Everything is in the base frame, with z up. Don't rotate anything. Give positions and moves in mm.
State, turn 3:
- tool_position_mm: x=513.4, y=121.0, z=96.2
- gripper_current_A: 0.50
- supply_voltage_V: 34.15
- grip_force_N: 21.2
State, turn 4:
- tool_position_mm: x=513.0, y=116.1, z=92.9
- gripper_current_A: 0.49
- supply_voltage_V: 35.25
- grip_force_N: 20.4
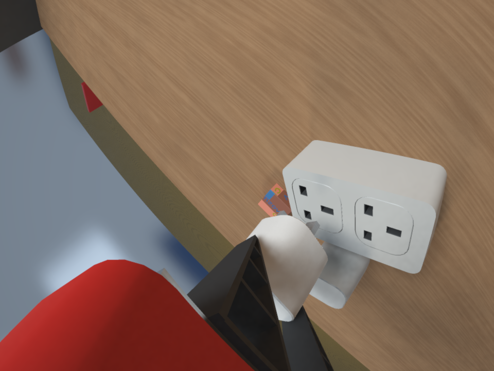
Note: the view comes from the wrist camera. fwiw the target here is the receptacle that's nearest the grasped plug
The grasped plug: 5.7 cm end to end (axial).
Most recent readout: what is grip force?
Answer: 20.4 N
